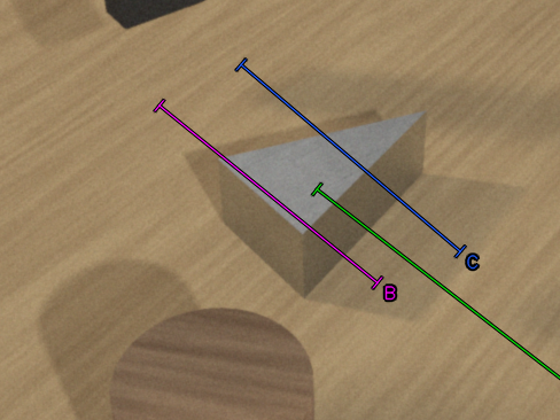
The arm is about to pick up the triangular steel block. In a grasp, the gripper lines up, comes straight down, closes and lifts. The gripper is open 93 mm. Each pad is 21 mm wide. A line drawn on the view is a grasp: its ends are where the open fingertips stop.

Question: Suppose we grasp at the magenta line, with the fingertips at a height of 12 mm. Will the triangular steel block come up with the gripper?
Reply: Yes.
